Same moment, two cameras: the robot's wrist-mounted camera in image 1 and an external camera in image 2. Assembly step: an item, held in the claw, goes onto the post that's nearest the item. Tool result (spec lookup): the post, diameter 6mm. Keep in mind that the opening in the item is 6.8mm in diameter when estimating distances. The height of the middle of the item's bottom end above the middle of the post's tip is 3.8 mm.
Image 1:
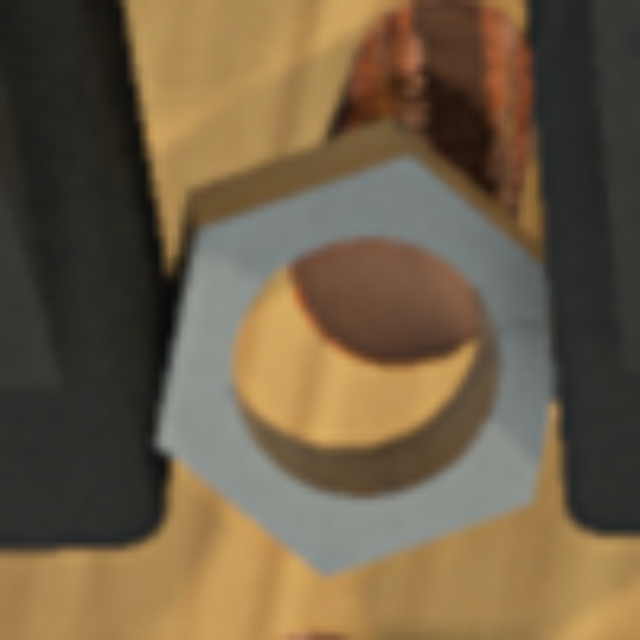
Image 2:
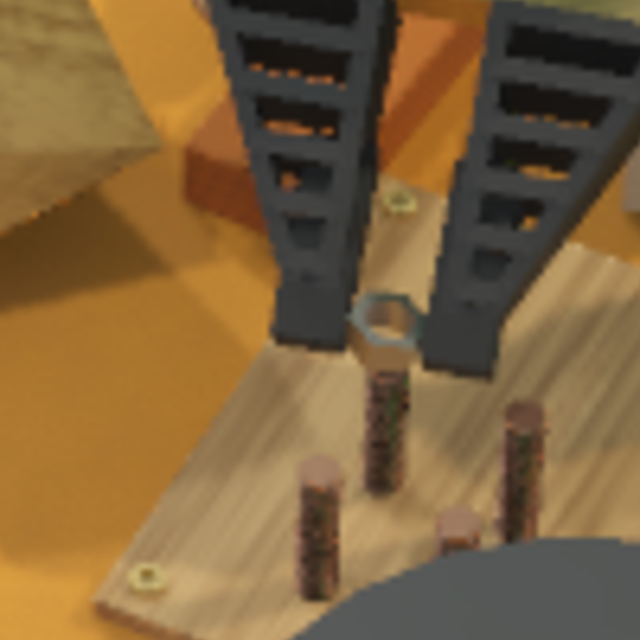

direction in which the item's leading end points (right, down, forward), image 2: [-0.25, 0.58, 0.78]
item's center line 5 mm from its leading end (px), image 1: [366, 367]
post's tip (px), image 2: [388, 364]
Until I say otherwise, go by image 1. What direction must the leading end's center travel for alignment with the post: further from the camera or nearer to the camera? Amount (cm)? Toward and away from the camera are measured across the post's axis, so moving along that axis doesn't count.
nearer, 0.07 cm
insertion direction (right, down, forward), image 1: [-0.02, -0.23, 0.97]
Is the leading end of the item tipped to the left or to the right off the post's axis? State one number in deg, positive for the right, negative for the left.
-9
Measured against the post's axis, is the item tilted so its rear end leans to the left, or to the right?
right
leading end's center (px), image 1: [349, 320]
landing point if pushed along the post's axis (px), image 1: [360, 283]
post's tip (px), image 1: [396, 266]
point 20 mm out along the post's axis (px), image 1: [336, 482]
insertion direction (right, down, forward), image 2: [-0.08, 0.60, 0.79]
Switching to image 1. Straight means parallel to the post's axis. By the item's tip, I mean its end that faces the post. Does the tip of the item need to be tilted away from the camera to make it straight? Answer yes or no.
no
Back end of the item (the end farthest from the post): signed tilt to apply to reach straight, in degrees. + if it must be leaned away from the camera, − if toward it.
4°
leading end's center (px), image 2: [381, 345]
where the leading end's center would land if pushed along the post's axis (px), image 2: [380, 365]
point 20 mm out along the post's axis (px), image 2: [394, 257]
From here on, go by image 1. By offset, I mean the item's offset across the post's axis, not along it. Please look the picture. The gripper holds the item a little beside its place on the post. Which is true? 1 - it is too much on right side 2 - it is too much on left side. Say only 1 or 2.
2
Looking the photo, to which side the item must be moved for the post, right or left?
Right
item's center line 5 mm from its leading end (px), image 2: [389, 319]
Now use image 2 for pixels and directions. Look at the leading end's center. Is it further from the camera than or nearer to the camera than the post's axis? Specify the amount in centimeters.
nearer, 0.03 cm
